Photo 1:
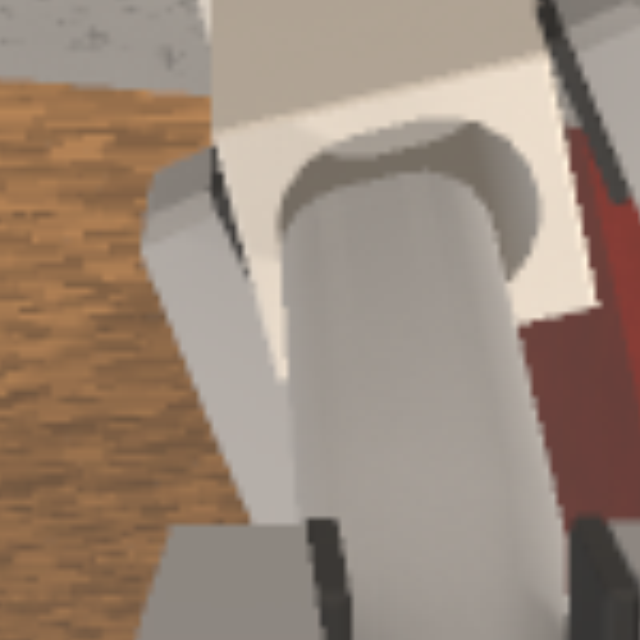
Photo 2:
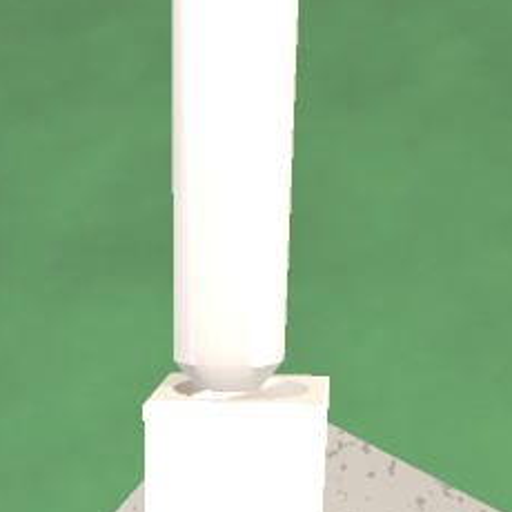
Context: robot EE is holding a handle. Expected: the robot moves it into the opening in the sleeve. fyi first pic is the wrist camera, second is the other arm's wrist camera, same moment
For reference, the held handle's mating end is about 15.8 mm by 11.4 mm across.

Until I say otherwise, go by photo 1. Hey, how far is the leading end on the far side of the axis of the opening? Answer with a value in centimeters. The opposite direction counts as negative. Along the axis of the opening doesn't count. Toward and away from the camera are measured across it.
0.03

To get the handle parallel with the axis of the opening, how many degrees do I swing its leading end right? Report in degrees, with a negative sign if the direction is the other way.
0

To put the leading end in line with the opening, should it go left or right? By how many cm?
right, 0.19 cm

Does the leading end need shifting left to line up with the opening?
no

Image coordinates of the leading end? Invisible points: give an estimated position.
(384, 231)

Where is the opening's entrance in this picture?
(408, 222)

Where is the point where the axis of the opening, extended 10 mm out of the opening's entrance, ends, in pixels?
(417, 276)

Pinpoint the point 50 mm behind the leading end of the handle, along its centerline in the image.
(431, 553)

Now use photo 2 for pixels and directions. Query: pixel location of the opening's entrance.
(241, 387)

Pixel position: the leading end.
(228, 386)

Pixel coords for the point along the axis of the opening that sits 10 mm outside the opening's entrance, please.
(242, 316)

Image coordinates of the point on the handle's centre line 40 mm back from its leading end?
(233, 73)

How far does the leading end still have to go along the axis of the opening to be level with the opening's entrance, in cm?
0.02 cm

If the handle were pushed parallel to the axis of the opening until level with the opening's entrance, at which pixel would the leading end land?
(228, 387)

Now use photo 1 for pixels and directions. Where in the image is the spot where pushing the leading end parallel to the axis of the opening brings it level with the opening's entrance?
(384, 230)
